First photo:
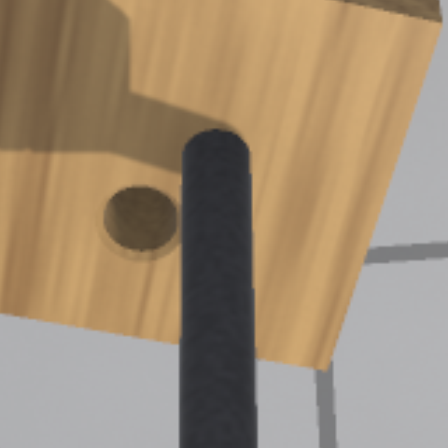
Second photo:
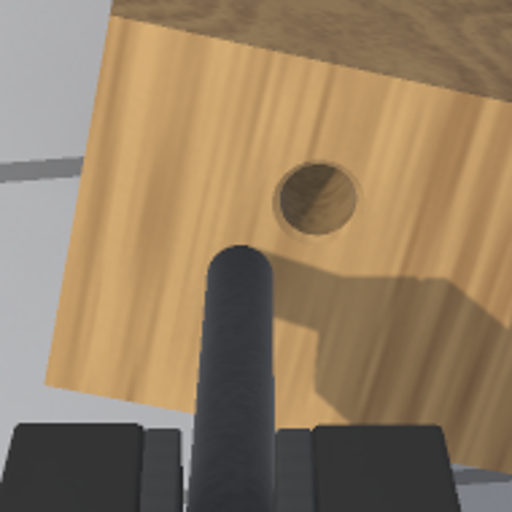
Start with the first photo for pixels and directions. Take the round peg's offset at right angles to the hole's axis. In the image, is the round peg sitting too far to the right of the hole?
Yes
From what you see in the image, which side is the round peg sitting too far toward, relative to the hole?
The right
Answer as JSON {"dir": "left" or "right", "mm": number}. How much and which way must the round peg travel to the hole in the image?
{"dir": "left", "mm": 6}
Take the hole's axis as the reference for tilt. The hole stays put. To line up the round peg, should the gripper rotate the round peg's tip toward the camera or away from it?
Rotate the tip 8° away from the camera.
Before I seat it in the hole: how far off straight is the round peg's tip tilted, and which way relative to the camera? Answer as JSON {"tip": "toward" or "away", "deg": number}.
{"tip": "toward", "deg": 8}
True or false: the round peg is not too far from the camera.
True
